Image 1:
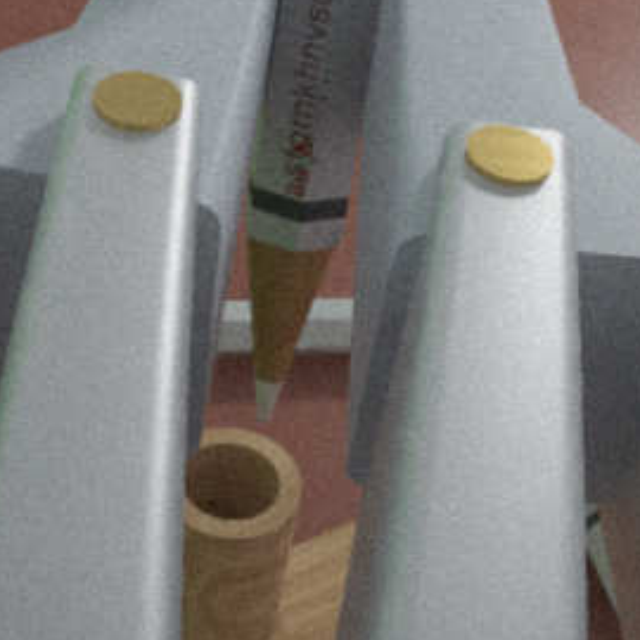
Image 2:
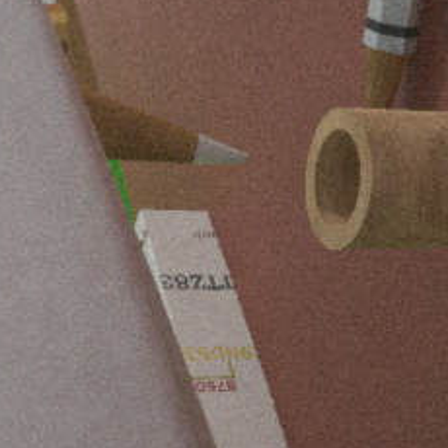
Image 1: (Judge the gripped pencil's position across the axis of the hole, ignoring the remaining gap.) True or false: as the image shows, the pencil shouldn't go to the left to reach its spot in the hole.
False

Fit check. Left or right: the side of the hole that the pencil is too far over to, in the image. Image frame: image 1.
Right

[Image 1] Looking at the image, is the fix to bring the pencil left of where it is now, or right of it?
The fix is to bring it left.

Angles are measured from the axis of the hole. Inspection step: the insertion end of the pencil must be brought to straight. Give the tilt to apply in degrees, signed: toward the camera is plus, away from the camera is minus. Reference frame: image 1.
-17.0°

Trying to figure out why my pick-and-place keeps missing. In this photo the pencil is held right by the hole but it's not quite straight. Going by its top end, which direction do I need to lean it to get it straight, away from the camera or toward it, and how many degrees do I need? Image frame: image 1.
Toward the camera, 17.0°

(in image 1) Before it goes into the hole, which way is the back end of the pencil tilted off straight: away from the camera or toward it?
The back end is tilted 17.0° away from the camera.
